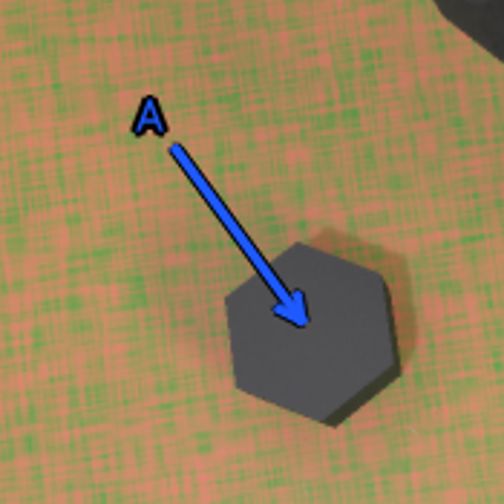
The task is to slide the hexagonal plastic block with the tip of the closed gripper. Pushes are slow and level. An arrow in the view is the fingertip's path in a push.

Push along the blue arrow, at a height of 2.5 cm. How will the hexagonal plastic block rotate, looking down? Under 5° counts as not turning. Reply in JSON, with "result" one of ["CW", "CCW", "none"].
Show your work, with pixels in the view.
The push goes from [175, 148] to [301, 320].
In the view, it goes mostly down.
The center of mass is at [316, 337]. Projected to the push's height, it's at [313, 334].
The push's line passes through the center of mass.
Pushing down, through the center of mass, slides it with almost no turn.
Answer: {"result": "none"}
